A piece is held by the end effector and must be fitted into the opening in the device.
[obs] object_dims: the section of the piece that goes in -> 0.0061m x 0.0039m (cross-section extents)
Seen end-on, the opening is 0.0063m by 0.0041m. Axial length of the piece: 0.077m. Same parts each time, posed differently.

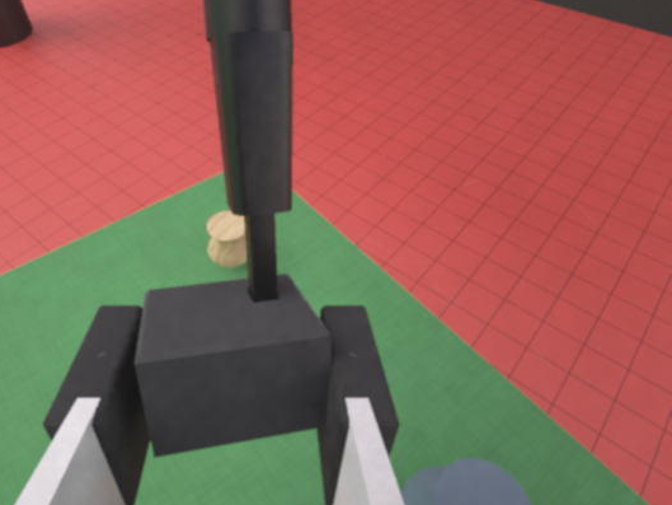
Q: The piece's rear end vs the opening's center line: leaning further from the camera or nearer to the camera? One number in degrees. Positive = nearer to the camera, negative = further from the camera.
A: 0.0
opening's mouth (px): (263, 292)

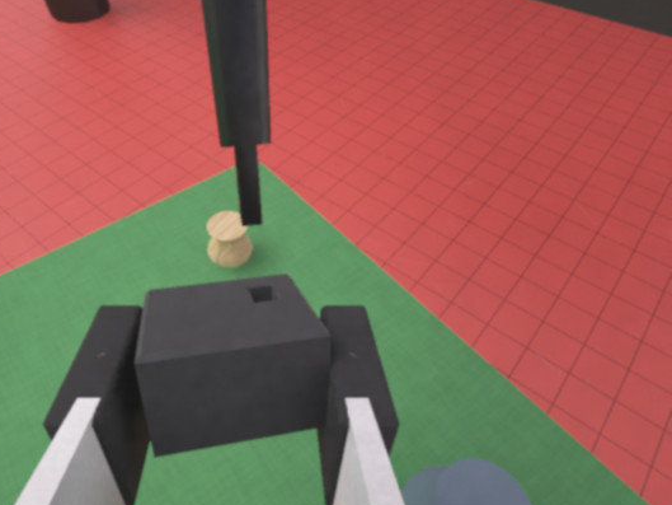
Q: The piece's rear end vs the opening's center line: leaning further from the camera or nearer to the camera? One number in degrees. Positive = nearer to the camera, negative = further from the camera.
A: 1.2
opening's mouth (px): (263, 292)

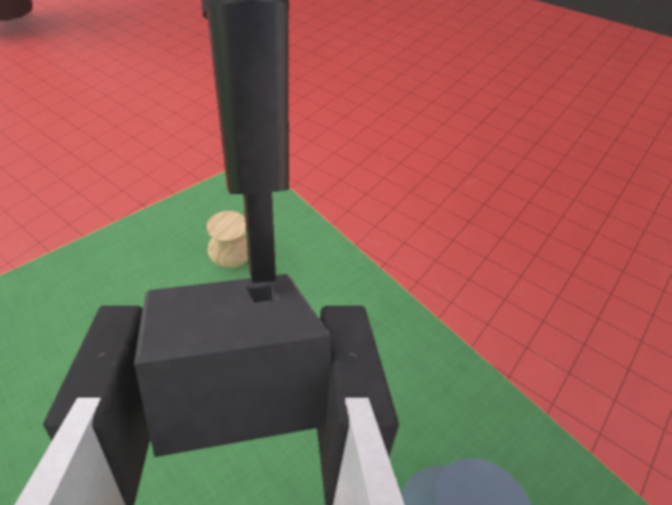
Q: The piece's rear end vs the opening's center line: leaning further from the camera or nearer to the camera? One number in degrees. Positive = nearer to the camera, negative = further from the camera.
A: -0.8
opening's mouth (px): (263, 292)
